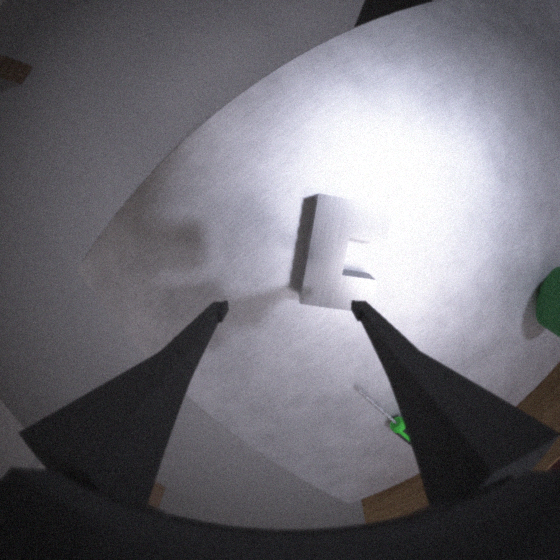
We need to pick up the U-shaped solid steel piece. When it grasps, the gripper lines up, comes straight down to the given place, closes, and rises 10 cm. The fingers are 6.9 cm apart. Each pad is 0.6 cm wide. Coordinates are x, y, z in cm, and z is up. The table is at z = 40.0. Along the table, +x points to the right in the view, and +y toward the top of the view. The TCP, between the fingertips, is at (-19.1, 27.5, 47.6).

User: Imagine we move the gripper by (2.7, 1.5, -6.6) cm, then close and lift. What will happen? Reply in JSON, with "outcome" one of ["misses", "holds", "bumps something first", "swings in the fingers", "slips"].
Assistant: {"outcome": "holds"}

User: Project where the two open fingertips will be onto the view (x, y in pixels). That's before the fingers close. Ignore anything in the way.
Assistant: (279, 256) and (365, 256)
